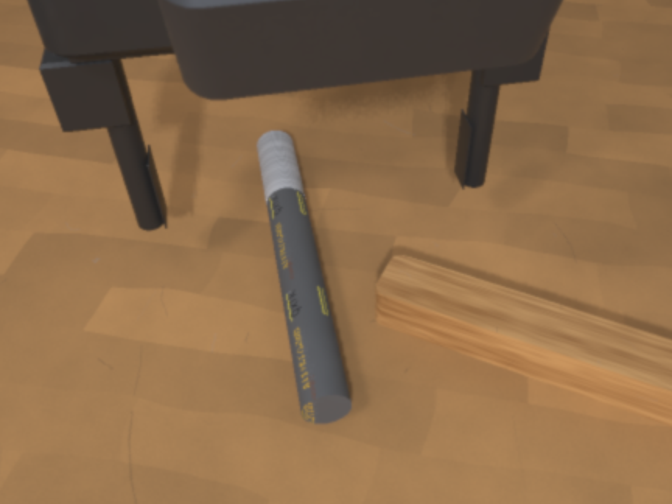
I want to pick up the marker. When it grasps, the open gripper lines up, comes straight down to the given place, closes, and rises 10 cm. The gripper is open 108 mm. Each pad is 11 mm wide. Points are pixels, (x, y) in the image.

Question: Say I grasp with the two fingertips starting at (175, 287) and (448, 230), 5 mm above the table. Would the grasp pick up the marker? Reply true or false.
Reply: true
